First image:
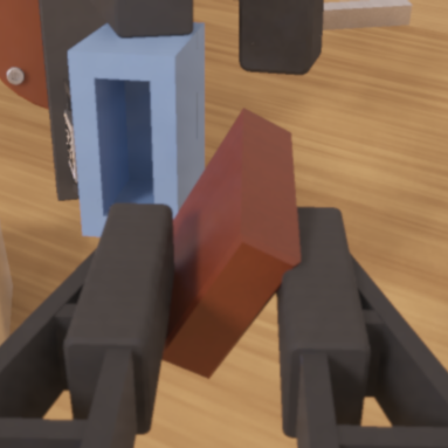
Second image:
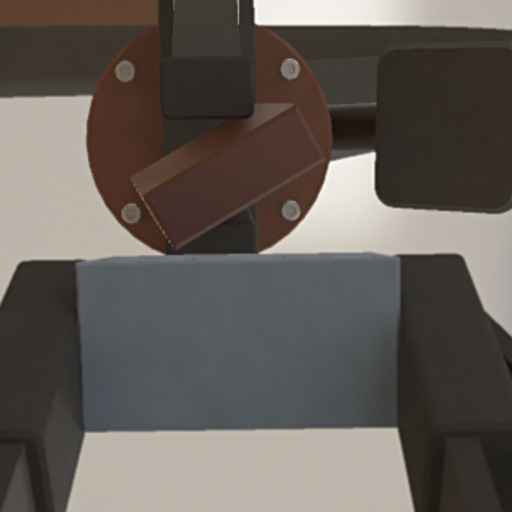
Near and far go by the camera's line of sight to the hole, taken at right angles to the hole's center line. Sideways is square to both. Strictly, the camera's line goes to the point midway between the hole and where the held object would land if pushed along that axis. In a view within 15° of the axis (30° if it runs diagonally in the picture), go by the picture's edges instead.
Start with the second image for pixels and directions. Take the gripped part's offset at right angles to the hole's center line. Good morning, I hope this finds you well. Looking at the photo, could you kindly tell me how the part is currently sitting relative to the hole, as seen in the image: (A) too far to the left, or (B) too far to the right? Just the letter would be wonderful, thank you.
A
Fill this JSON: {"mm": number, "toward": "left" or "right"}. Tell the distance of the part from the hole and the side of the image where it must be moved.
{"mm": 1.1, "toward": "right"}
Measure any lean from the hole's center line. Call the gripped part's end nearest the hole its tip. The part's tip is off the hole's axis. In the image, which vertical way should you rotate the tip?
Up
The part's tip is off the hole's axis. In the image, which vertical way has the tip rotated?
Down
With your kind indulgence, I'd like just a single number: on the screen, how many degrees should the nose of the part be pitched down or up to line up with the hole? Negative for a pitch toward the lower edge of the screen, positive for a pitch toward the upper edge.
+7°
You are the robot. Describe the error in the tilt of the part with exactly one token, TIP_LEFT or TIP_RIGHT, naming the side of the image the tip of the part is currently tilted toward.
TIP_RIGHT
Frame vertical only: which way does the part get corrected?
Toward the bottom
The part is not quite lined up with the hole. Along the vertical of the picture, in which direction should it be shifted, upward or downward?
Downward
